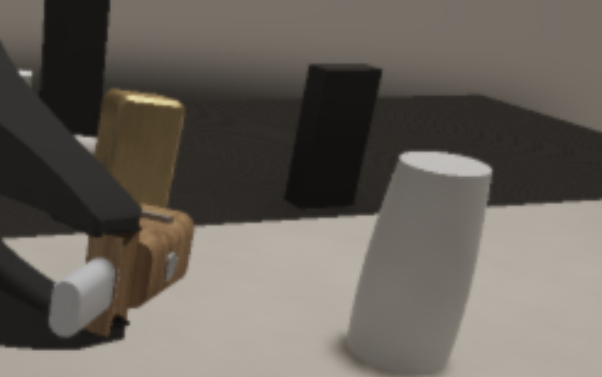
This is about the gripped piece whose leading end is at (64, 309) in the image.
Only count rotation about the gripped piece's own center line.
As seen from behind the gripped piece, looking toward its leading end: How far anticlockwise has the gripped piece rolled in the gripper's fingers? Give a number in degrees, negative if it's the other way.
+1
